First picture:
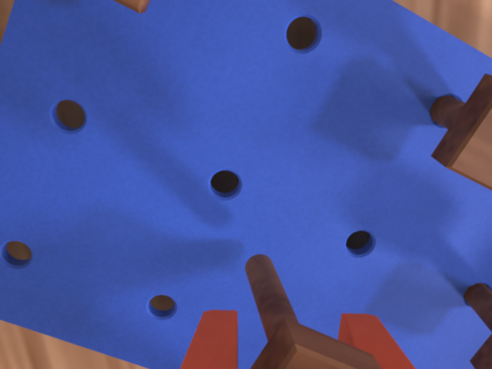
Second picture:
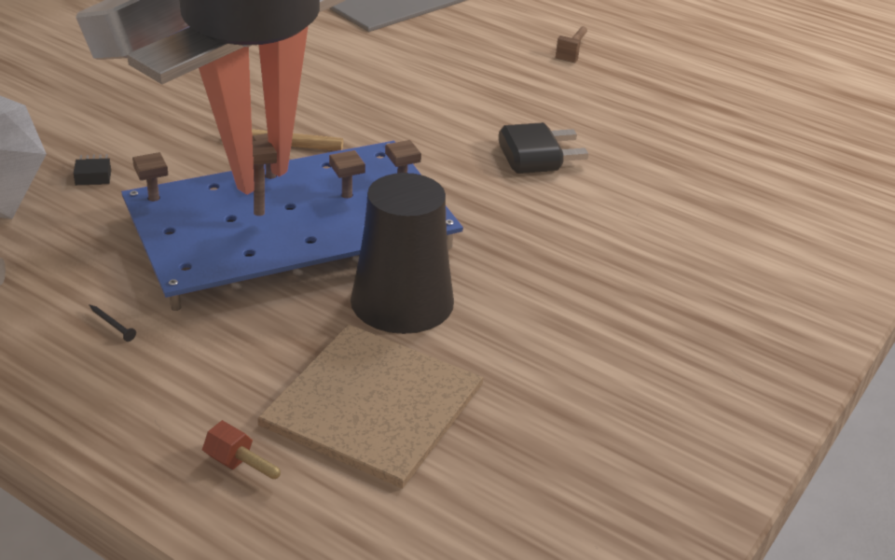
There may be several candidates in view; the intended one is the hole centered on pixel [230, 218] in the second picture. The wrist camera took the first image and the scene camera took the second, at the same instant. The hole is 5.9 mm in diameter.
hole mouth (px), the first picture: (225, 184)
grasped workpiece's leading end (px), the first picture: (258, 266)
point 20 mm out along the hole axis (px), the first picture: (228, 231)
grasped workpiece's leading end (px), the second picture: (259, 213)
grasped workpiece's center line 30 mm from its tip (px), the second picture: (258, 160)
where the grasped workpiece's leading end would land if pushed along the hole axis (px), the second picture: (259, 224)
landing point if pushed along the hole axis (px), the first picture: (255, 249)
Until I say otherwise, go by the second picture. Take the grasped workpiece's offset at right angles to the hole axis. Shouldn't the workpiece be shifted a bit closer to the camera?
No
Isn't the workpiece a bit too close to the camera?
Yes
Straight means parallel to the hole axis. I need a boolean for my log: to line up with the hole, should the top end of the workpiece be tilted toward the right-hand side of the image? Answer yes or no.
no
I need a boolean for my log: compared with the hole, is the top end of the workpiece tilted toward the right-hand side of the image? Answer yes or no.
yes
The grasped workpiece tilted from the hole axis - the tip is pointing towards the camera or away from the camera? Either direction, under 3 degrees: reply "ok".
towards
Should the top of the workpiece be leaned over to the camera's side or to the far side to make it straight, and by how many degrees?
To the camera's side, 6 degrees.
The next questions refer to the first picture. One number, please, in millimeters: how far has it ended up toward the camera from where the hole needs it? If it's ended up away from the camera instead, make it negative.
-15 mm
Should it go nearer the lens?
Yes
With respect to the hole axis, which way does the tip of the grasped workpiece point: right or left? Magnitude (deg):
left, 6 degrees
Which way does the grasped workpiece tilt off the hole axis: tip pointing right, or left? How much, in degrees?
left, 6 degrees
